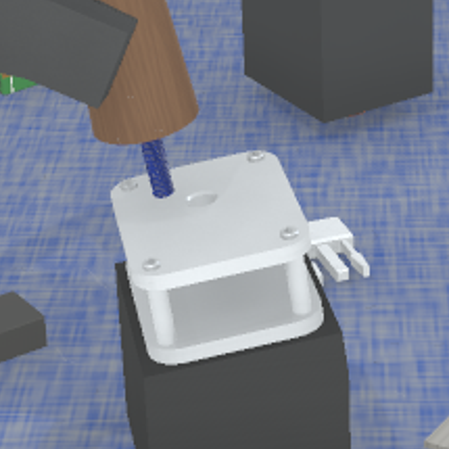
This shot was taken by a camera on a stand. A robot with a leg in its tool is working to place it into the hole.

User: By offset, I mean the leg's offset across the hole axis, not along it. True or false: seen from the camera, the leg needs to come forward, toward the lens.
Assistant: True
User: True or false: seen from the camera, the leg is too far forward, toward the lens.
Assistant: False
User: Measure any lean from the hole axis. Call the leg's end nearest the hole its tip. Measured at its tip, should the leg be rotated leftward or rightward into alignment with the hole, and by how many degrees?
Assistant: Leftward, 2°
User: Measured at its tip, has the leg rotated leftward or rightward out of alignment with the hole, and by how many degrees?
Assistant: Rightward, 2°
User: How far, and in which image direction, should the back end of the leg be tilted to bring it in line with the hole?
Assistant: 2° to the right
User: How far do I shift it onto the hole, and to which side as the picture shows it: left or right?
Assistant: 9.5 mm to the right
